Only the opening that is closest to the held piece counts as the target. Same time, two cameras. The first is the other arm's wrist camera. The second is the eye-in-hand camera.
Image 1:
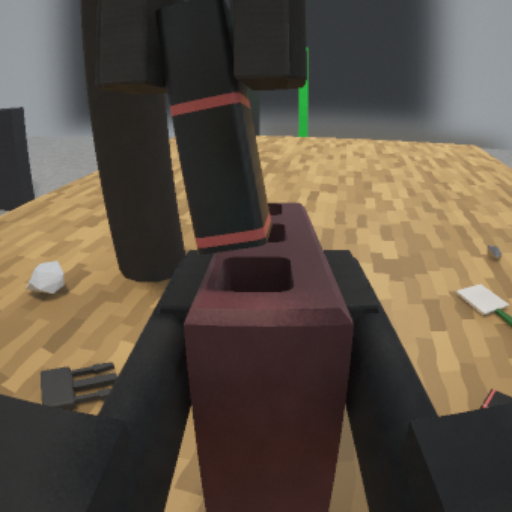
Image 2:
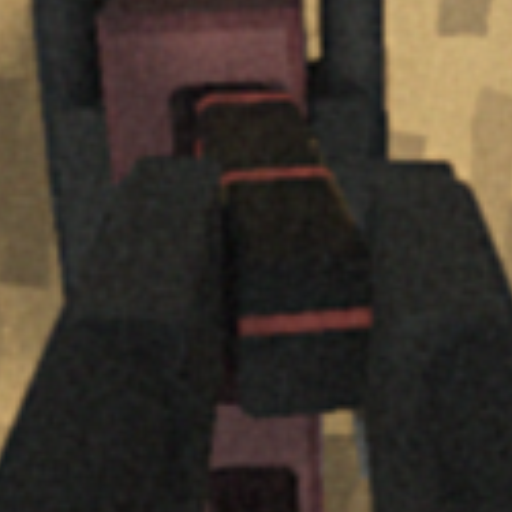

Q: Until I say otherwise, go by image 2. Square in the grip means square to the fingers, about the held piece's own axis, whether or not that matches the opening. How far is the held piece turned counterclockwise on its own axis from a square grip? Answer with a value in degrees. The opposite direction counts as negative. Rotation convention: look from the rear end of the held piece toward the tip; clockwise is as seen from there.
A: 0
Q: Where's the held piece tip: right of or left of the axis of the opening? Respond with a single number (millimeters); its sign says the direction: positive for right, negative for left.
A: 2.8
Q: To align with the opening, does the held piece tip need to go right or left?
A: Left
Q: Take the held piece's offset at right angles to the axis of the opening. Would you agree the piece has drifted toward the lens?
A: Yes
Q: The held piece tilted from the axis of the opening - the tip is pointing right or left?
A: Left
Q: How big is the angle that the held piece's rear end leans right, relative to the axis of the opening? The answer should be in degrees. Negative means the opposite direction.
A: 10
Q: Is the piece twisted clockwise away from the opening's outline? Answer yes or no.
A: Yes
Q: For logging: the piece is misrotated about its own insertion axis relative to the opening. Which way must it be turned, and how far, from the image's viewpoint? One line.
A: counterclockwise 3 degrees
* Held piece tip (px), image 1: [237, 238]
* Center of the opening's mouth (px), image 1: [255, 272]
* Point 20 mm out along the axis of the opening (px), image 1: [254, 176]
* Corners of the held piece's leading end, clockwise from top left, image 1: [215, 232], [272, 223], [266, 245], [195, 255]
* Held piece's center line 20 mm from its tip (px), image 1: [218, 138]
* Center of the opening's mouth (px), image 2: [226, 151]
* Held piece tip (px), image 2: [246, 155]
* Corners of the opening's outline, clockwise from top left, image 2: [166, 84], [276, 79], [284, 215], [178, 219]
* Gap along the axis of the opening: 8.1 mm
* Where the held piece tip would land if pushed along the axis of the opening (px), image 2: [249, 134]
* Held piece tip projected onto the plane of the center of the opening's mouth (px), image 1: [238, 276]
